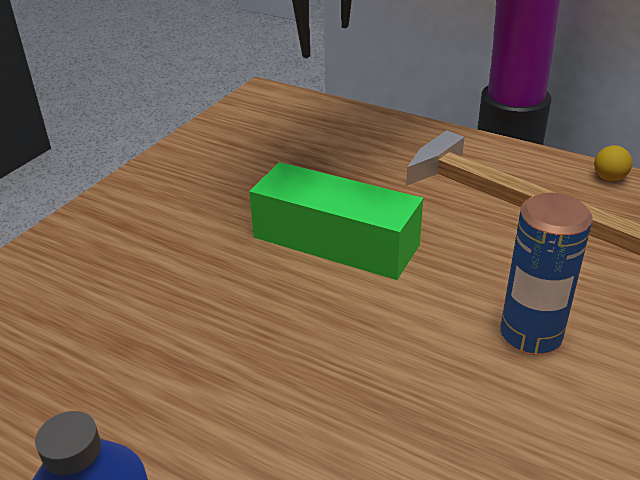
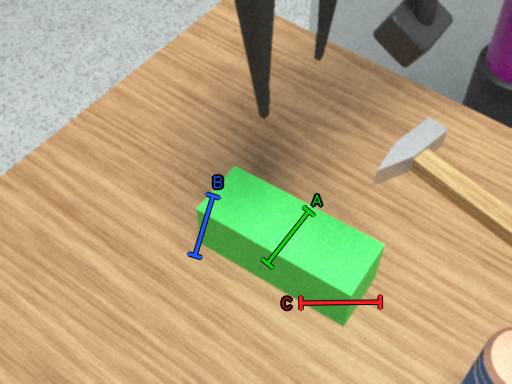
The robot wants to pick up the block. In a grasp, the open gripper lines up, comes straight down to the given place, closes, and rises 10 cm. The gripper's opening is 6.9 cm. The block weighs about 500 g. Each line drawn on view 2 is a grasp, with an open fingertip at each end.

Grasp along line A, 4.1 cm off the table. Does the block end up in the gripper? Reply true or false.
true
